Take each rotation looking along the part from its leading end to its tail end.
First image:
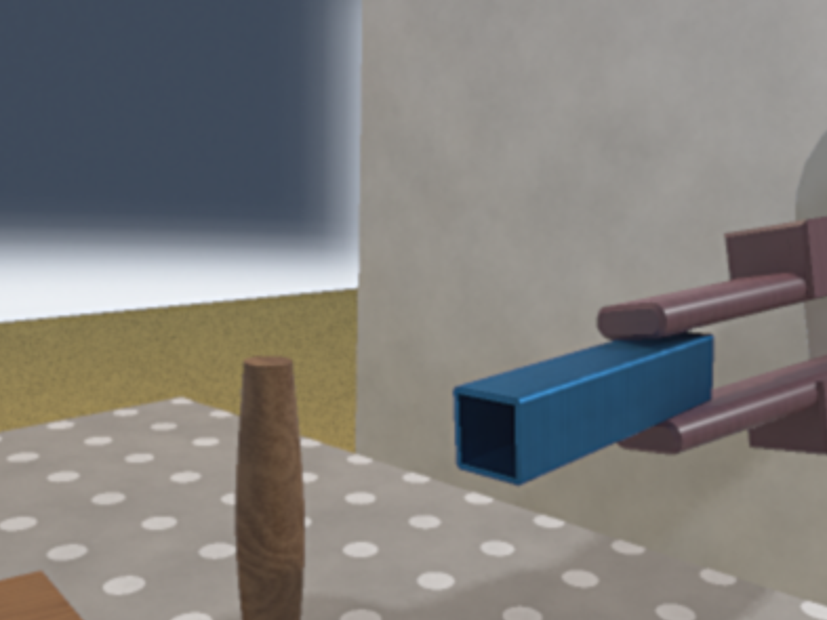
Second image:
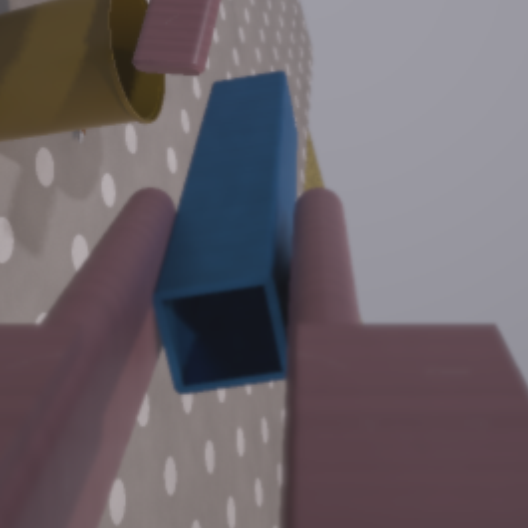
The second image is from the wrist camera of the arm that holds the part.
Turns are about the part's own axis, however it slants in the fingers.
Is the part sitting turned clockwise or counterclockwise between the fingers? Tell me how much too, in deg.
Clockwise, 10°
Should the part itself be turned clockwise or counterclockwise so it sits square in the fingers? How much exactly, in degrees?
Counterclockwise, 10°
